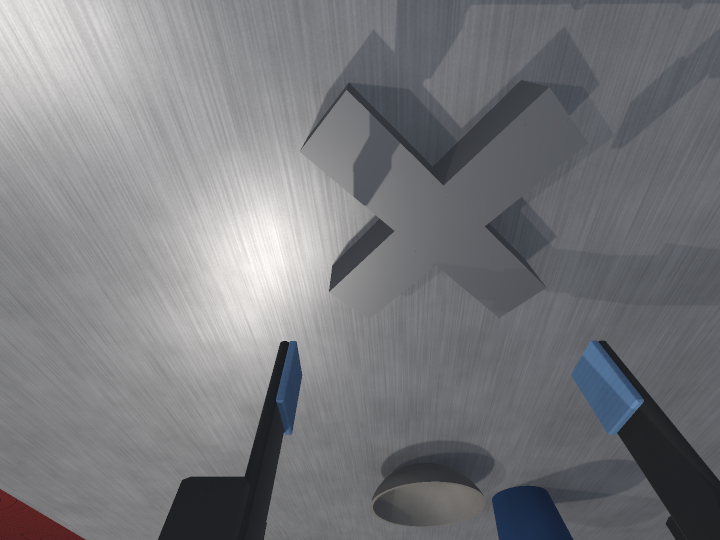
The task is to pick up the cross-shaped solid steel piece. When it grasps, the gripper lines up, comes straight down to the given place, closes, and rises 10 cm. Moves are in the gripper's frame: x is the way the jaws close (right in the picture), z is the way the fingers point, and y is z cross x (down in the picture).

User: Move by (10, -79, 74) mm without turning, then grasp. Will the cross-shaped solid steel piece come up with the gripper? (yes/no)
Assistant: no

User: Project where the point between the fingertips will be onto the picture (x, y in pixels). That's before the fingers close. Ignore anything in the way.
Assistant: (455, 62)

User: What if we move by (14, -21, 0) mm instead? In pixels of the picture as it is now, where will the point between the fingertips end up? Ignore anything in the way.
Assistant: (496, 309)

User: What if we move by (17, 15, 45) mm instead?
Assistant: (452, 301)
